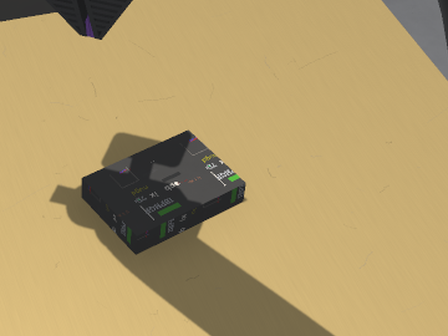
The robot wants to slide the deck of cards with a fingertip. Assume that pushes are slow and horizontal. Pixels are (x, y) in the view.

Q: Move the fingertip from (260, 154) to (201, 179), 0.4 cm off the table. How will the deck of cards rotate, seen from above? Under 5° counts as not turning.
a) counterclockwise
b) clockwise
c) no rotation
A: c
